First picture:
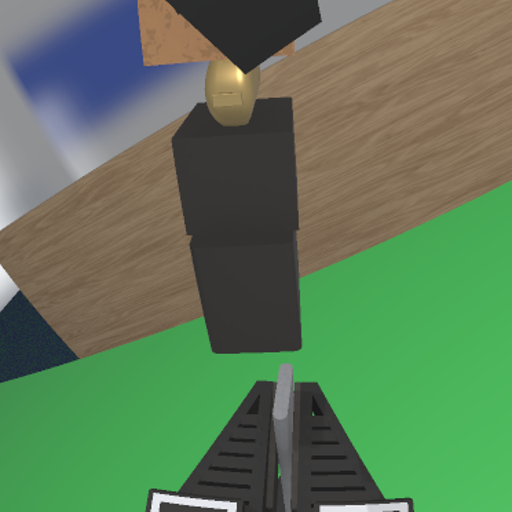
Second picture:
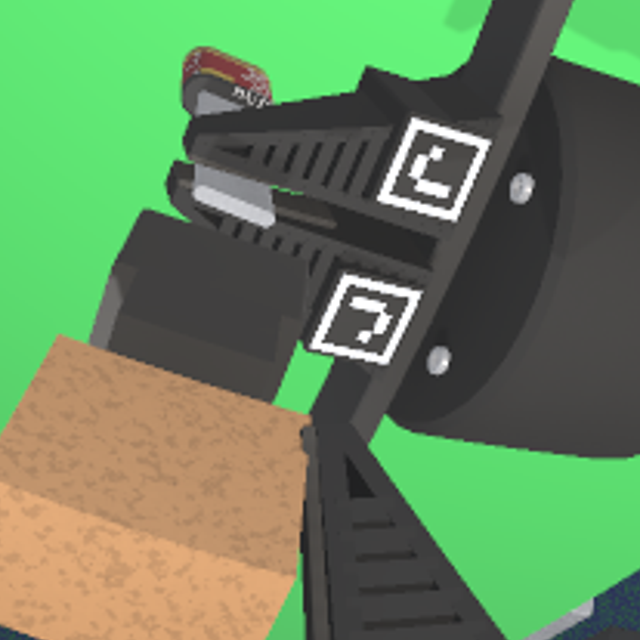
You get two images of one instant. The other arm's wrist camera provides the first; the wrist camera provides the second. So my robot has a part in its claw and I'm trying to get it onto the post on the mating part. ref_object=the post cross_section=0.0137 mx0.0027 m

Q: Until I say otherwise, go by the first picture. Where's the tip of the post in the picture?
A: [283, 390]
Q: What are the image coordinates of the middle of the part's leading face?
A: [259, 303]
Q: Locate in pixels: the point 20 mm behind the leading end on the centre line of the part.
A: [246, 195]
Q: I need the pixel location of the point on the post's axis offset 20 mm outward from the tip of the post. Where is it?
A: [278, 321]
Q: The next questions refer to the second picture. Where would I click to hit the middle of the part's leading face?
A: [212, 274]
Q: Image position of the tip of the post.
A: [234, 206]
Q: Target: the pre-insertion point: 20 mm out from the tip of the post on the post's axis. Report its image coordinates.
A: [237, 257]
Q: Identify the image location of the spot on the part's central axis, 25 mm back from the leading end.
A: [186, 361]
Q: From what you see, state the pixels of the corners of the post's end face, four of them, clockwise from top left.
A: [198, 183], [276, 214], [269, 229], [191, 198]
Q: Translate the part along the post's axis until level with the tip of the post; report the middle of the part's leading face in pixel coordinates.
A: [212, 218]
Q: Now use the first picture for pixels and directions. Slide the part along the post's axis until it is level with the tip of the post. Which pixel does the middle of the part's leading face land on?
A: [267, 379]
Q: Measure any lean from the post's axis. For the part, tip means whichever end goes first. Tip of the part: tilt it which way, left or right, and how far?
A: 2° to the left
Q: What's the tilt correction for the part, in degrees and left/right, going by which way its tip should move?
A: 2° left
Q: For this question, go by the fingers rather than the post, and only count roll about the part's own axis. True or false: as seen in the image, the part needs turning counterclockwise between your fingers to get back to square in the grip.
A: True
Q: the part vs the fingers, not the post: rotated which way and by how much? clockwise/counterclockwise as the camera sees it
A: clockwise, 18°
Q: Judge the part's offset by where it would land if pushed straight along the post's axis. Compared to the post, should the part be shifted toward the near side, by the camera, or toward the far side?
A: Toward the near side, 3 mm.
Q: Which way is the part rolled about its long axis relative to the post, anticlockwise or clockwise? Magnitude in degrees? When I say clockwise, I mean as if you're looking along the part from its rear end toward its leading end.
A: anticlockwise, 7 degrees
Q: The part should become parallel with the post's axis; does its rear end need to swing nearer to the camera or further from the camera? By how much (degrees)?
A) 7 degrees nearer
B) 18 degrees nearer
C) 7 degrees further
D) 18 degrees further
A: A
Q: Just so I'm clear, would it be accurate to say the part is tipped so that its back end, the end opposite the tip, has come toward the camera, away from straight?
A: No
